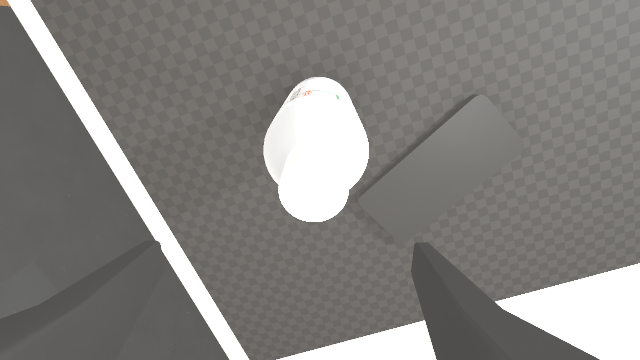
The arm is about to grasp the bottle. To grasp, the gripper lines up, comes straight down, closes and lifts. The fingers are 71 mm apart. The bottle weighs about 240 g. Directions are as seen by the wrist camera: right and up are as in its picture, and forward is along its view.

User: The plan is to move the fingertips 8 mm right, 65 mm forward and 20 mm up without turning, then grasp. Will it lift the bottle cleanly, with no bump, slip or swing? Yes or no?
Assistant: Yes

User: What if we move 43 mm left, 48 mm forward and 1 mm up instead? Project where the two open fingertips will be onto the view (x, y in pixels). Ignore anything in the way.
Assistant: (115, 228) and (281, 230)

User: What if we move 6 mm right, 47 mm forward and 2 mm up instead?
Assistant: (228, 226) and (396, 227)
